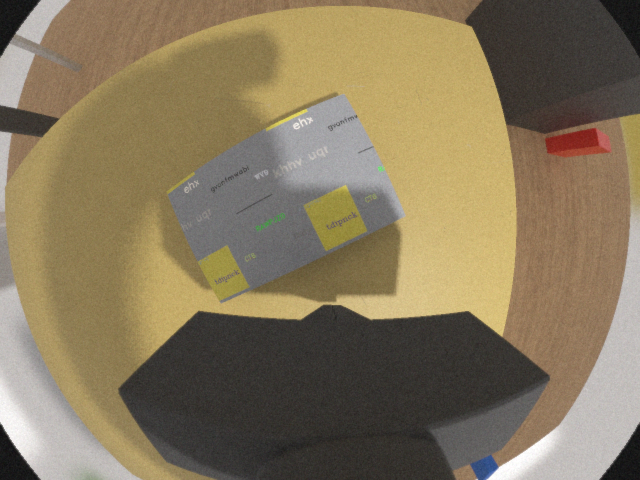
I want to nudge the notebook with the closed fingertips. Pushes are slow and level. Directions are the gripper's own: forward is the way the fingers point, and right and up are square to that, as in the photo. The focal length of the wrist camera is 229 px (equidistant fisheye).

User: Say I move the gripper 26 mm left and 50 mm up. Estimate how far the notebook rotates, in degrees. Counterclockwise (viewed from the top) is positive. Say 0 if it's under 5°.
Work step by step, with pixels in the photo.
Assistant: The push goes from [331, 307] to [293, 234].
In the photo, it goes mostly up.
The center of mass is at [277, 199].
The push's line passes through the center of mass.
Pushing up, through the center of mass, slides it with almost no turn.
Answer: 0
